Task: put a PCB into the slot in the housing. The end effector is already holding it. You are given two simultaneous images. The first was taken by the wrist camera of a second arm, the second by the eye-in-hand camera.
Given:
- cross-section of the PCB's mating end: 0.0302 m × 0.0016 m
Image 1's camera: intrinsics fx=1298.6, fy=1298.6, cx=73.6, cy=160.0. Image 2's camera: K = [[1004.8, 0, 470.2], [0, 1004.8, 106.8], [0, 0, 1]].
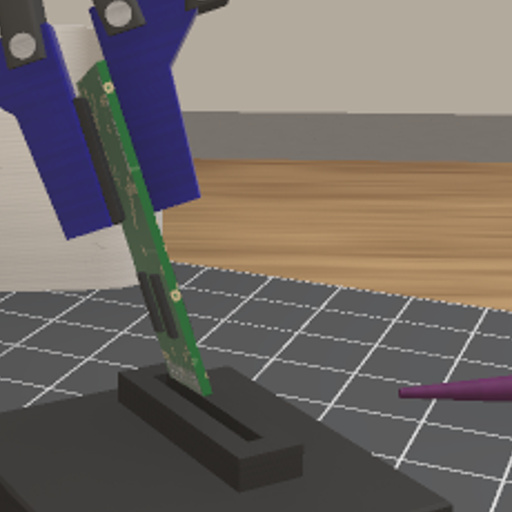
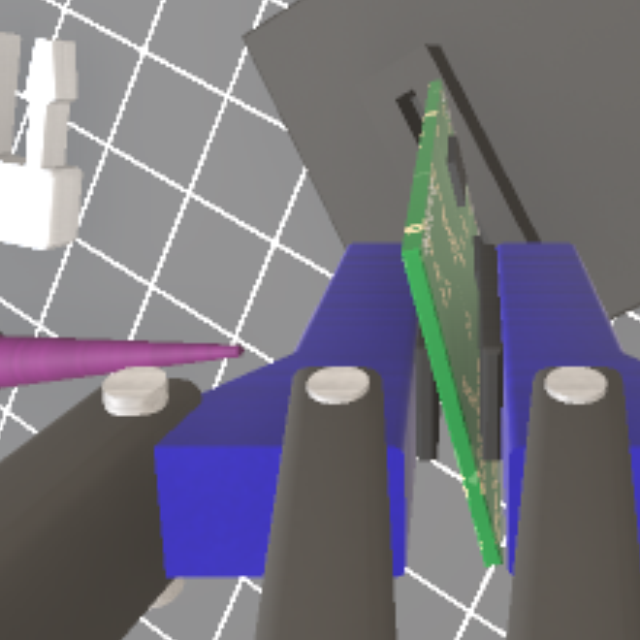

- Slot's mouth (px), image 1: (205, 405)
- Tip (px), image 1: (190, 385)
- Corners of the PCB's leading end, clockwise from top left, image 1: (170, 377), (178, 374), (213, 394), (204, 397)
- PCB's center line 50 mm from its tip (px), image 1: (104, 117)
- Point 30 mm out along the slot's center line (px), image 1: (208, 245)
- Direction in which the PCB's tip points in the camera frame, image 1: [0.31, 0.95, -0.02]
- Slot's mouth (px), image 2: (453, 191)
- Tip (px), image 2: (461, 183)
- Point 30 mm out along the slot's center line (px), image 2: (365, 218)
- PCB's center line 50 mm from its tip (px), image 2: (455, 363)
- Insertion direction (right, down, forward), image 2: [0.32, -0.03, 0.95]
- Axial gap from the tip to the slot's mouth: 4.5 mm
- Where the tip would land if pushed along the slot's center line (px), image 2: (471, 180)
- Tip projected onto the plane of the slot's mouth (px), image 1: (189, 409)

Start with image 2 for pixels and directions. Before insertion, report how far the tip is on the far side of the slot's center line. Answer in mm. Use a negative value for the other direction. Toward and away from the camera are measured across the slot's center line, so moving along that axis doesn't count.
-3.2

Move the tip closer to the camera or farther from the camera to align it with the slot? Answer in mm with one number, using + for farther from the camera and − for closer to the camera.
+3.2

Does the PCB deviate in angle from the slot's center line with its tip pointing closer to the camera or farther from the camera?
Farther

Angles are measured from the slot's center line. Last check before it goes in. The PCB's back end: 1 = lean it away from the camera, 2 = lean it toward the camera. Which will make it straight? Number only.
1

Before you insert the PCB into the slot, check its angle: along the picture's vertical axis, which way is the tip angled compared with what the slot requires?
Up

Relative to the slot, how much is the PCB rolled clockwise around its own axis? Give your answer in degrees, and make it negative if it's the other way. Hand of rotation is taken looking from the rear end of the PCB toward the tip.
+18

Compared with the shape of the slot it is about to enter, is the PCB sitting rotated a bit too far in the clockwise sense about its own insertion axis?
Yes

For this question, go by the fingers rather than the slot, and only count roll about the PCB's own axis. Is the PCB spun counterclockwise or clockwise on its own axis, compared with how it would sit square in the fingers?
Counterclockwise
